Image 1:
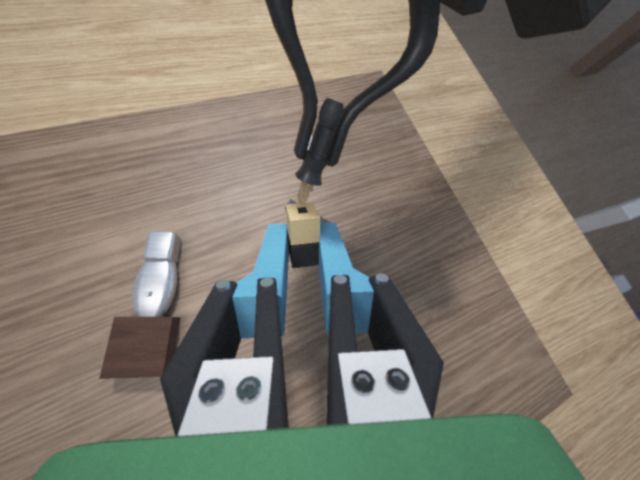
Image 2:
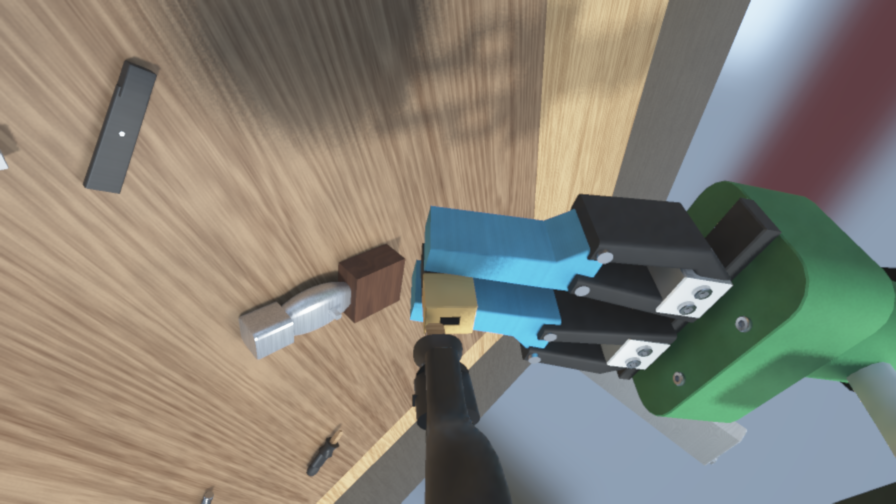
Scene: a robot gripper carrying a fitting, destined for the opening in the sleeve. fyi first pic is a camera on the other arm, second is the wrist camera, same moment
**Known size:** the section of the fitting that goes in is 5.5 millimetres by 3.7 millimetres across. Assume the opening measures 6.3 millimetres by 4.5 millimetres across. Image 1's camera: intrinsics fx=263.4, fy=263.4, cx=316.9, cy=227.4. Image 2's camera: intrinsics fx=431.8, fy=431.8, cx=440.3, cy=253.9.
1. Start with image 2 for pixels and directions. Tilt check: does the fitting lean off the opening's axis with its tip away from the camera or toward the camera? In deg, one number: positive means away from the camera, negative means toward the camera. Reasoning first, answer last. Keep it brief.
Tip at (433, 325)
10 mm back along its center line: (437, 346)
If it were straight, that would be at (435, 354)
The difference has a component of 6.2 px toward the camera
At about 1.96 px/mm, that's 6.2 / 1.96 = 3.2 mm
Its rear end leans asin(3.2 / 10) = 19° that way, so its tip points away from the camera
Answer: 19

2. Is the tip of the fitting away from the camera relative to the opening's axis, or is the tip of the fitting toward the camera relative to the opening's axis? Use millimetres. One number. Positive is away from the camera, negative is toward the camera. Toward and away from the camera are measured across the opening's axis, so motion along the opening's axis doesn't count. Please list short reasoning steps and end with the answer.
Image 2: tip at (433, 325), opening at (449, 321)
Image 1: tip at (300, 202), opening at (302, 210)
Let g be the gap along the axis, d the offset away from image 2's camera, and s the offset to the right in image 2
s ≈ -5.0 mm
In image 2 it looks 0.8 mm out along the axis: 0.8 g + 0.59 d + 0.01 s = 0.8
In image 1 it looks -0.9 mm across the axis (right is positive): -0.96 d + 0.28 s = -0.9
Solving: g = 1.4 mm, d = -0.5 mm
Answer: -0.5
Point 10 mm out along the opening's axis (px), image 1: (301, 190)
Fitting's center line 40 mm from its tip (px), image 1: (329, 117)
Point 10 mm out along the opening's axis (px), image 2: (452, 349)
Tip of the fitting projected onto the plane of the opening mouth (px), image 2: (433, 321)
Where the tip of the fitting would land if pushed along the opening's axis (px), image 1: (300, 205)

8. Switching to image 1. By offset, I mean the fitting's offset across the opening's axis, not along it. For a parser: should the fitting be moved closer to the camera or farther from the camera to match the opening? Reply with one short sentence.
It should be moved closer to the camera.

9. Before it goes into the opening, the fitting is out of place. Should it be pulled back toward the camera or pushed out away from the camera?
Pulled back

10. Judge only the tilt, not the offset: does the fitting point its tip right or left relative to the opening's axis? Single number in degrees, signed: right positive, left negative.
-18

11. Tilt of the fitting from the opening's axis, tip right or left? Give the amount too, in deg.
Left, 18°

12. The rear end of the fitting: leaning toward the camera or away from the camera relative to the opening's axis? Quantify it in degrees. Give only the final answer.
Away, 2°

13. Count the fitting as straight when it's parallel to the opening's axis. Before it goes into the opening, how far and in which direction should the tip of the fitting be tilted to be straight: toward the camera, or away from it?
2° away from the camera
